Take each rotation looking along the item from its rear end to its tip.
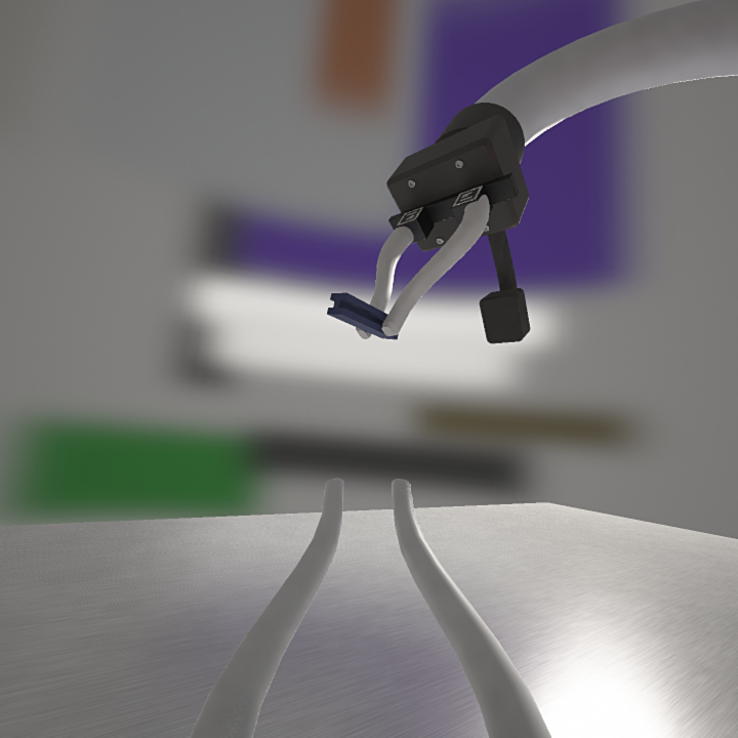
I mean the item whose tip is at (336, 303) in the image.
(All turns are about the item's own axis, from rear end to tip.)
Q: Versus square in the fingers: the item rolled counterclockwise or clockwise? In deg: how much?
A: counterclockwise, 8.7°
